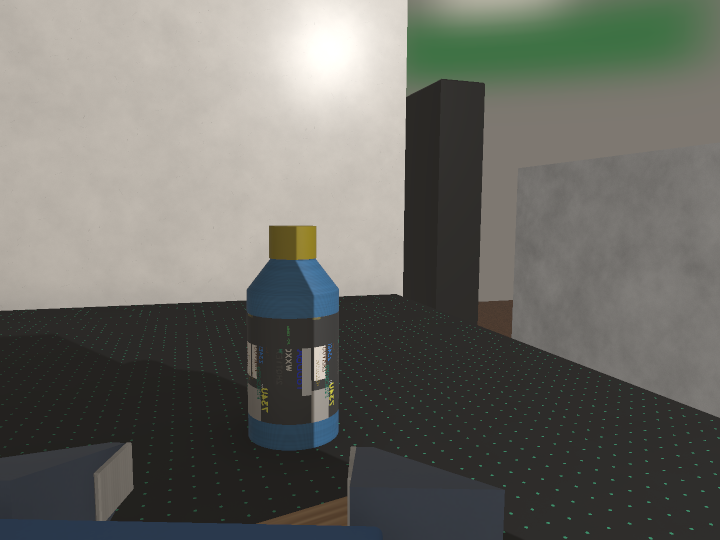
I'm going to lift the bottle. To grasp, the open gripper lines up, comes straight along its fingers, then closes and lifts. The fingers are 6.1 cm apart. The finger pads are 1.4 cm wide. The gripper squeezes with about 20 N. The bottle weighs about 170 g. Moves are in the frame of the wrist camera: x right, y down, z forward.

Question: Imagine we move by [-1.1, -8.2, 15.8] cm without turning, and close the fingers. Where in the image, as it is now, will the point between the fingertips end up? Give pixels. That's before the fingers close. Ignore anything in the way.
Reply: [282, 223]

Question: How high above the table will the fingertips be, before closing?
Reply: 12.7 cm

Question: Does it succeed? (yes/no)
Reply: no
